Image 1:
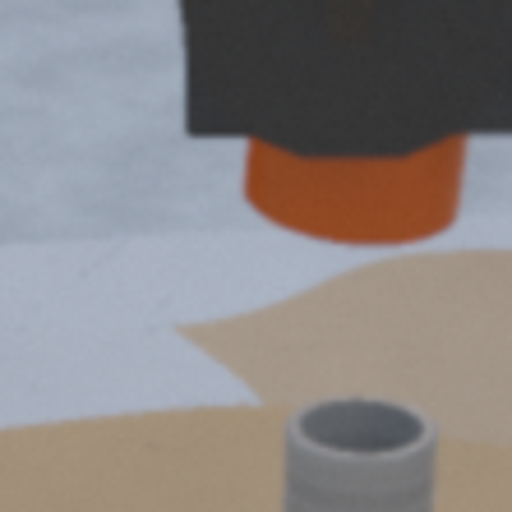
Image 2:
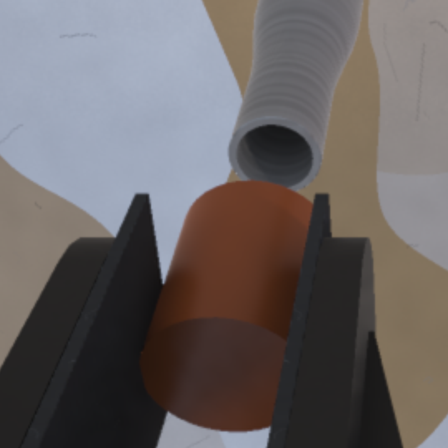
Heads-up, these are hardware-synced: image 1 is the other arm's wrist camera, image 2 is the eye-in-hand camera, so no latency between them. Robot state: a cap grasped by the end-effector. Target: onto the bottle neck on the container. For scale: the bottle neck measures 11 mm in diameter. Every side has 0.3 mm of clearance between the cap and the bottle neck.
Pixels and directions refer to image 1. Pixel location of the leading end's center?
(350, 202)

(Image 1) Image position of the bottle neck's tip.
(361, 426)

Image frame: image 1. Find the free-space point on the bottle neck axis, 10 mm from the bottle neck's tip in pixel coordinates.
(366, 298)

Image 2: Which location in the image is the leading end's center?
(258, 236)

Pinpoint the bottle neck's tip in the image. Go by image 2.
(274, 157)

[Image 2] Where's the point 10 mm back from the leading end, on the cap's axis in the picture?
(242, 305)

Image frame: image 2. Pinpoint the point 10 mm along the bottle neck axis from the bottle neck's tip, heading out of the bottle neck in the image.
(262, 207)

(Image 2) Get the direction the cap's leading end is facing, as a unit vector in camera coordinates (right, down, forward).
[0.02, -0.59, 0.81]

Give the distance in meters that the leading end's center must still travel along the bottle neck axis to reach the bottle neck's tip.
0.0169 m

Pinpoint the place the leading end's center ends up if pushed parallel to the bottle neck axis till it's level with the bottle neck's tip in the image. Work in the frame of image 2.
(279, 147)

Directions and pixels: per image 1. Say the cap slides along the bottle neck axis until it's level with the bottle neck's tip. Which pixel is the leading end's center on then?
(341, 421)

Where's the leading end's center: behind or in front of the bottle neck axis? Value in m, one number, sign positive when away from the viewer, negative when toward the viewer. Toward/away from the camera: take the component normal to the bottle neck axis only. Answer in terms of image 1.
0.0007

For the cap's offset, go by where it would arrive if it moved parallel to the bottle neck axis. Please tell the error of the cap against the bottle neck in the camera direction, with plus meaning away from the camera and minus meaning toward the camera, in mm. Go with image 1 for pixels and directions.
+0.7 mm

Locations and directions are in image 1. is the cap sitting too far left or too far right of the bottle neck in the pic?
too far left

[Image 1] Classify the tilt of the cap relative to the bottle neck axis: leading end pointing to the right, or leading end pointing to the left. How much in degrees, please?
left, 5 degrees

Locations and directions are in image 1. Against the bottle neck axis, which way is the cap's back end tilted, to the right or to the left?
right

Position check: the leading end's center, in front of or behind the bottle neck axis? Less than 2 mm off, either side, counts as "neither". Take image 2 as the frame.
neither

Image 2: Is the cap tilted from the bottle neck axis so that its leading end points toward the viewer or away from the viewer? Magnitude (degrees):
toward, 5 degrees

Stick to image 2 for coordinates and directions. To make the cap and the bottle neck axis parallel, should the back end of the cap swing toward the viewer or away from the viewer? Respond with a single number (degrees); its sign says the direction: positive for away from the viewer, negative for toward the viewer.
-5
